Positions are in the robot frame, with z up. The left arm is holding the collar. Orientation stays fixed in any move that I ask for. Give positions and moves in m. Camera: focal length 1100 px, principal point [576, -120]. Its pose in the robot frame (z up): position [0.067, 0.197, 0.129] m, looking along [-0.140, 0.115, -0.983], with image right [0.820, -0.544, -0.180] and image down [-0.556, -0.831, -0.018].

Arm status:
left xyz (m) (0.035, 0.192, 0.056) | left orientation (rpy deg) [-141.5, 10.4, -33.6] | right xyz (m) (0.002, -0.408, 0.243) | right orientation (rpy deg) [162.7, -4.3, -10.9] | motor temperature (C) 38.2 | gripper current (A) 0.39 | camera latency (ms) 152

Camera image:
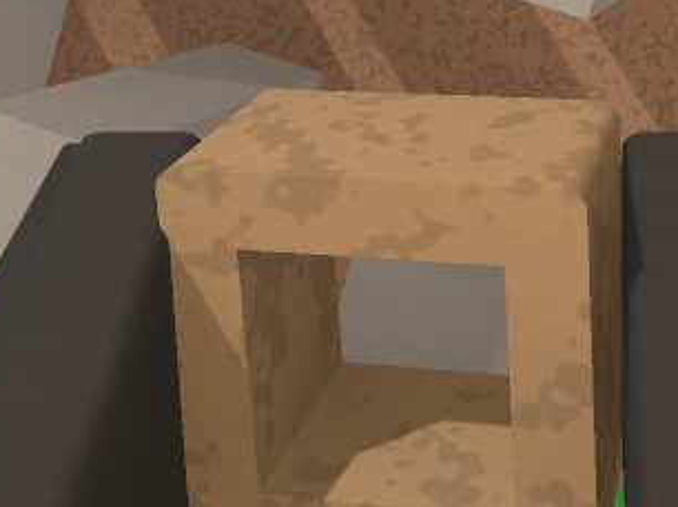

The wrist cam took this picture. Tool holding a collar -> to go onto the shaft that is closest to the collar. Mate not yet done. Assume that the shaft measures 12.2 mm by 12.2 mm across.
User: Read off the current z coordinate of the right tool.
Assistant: 0.243 m
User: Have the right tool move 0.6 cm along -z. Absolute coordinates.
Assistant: (0.002, -0.408, 0.237)
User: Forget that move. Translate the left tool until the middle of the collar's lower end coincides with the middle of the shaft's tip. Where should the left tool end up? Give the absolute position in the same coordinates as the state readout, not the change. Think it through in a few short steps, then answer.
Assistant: Now at (0.035, 0.192, 0.056)
Move by (-0.007, -0.004, -0.004)
x: 0.035 - 0.007 = 0.028
y: 0.192 - 0.004 = 0.188
z: 0.056 - 0.004 = 0.052
=> (0.028, 0.188, 0.052)
